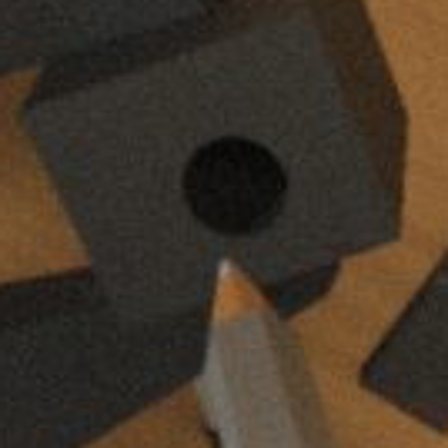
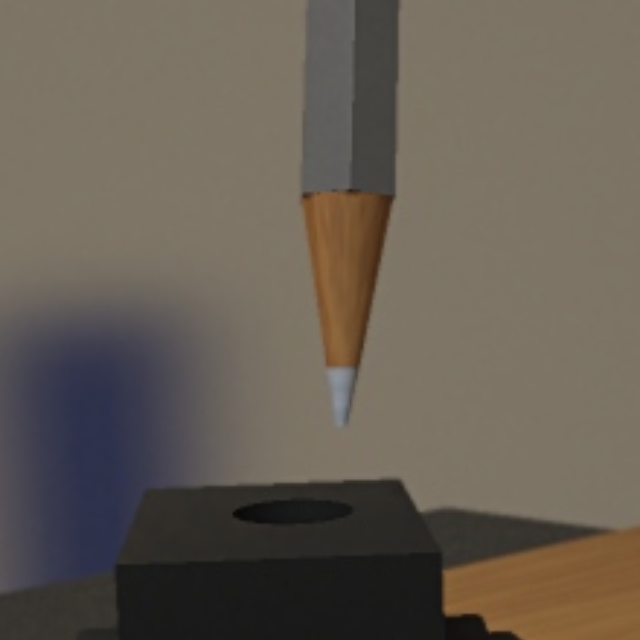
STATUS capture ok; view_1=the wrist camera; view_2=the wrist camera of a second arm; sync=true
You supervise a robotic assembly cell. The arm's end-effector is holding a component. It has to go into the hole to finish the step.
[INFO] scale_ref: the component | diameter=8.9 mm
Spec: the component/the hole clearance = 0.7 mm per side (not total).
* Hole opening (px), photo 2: [293, 511]
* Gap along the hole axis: 7 mm
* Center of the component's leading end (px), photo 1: [226, 263]
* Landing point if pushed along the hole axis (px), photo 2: [345, 514]

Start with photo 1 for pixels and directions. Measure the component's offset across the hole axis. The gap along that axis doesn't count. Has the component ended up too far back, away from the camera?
Yes

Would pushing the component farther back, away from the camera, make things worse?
Yes
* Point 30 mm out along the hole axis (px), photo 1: [201, 322]

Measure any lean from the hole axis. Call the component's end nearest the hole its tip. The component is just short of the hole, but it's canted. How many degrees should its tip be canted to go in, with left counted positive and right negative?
-12°

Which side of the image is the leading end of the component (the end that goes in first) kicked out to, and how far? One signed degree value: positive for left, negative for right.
12°
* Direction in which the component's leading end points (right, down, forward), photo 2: [-0.04, 0.99, -0.13]
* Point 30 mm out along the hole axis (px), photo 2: [277, 153]
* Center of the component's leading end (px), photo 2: [341, 426]
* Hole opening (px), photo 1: [235, 187]
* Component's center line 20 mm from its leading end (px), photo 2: [347, 188]
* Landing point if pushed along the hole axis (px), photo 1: [234, 233]
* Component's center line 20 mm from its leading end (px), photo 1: [253, 357]
